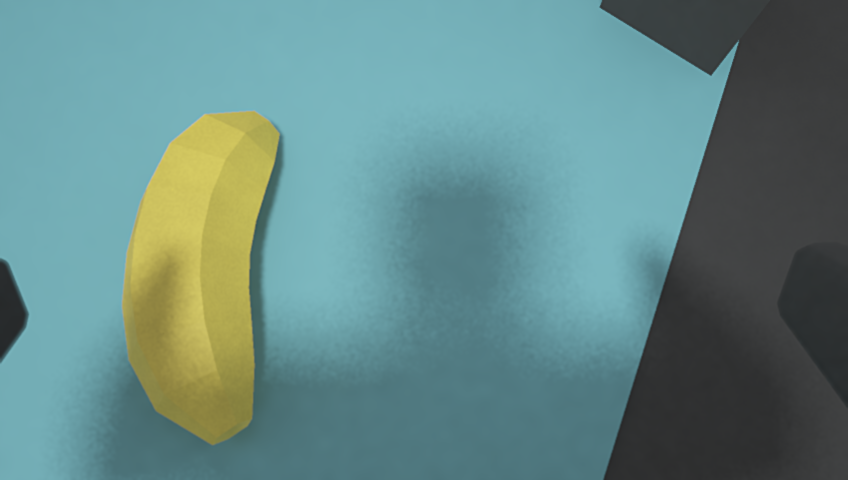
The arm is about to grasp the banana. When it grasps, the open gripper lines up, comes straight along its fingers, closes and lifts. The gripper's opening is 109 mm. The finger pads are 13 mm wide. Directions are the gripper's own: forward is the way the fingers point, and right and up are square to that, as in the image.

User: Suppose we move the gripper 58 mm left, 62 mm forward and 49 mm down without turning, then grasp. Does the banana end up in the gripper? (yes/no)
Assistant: yes
